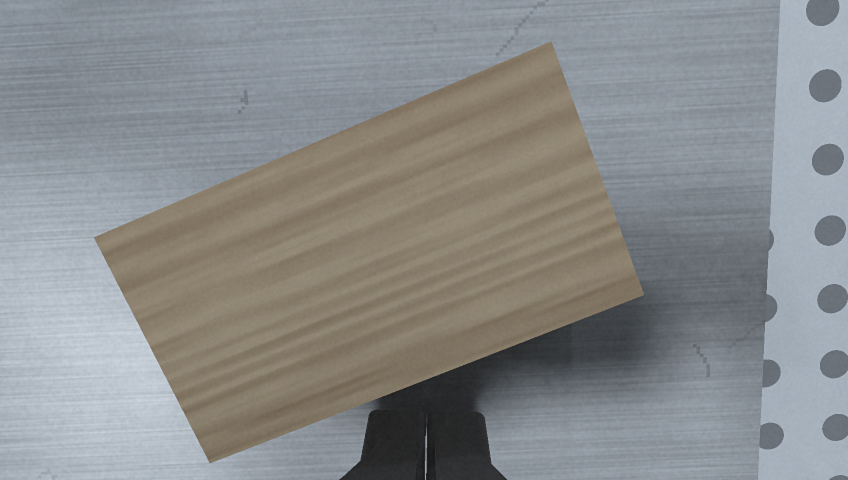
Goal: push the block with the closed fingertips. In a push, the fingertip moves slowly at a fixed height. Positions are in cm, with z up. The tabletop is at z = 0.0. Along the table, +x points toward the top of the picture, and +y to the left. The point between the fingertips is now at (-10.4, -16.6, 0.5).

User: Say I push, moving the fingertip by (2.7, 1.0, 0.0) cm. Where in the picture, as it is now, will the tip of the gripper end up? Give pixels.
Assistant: (363, 274)

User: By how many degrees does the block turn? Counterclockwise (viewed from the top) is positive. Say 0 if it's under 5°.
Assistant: -24
